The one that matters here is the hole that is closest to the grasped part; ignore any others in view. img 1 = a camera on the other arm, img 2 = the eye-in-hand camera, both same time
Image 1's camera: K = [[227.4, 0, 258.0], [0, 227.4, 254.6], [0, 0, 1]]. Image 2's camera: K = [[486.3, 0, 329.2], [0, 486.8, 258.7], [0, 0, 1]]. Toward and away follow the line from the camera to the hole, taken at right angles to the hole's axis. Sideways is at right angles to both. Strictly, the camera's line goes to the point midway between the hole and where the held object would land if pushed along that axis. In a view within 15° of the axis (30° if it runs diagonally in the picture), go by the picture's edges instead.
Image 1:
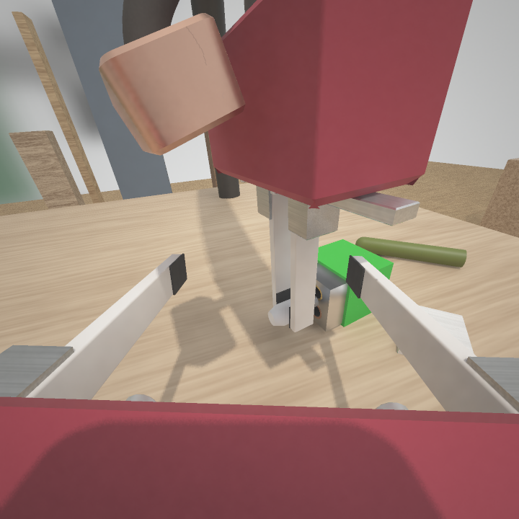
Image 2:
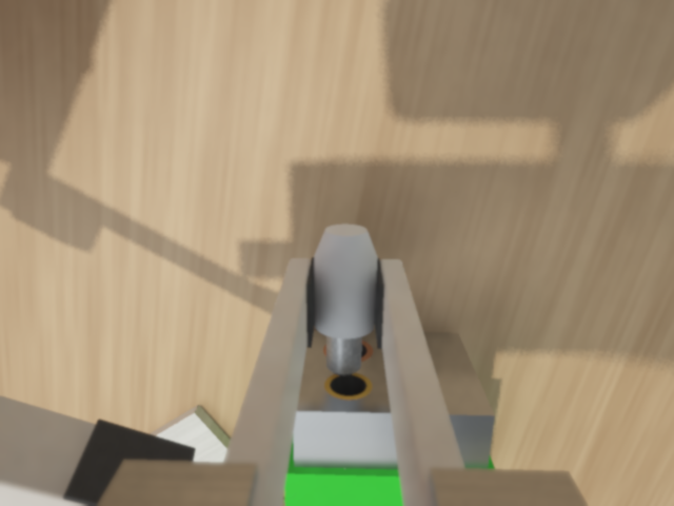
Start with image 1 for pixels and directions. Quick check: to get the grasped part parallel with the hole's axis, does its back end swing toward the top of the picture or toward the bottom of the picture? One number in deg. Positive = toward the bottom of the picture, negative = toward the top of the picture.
0
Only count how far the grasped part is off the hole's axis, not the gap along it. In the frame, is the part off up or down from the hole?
down
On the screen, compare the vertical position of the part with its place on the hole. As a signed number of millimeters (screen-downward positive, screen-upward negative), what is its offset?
+4.7 mm
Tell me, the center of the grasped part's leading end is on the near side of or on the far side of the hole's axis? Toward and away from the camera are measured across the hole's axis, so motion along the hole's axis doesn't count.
far side
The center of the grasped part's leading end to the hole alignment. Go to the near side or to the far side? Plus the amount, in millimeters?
3.3 mm to the near side
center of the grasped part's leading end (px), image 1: [315, 299]
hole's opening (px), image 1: [316, 292]
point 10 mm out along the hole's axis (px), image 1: [306, 296]
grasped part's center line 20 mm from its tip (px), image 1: [294, 308]
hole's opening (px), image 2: [348, 385]
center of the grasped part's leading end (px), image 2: [343, 369]
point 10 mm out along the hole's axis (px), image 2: [348, 352]
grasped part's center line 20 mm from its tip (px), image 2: [344, 303]
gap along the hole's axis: 1.3 mm
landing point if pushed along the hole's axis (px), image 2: [343, 373]
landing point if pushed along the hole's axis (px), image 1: [317, 299]
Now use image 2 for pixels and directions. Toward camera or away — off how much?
5.6 mm away from the camera.
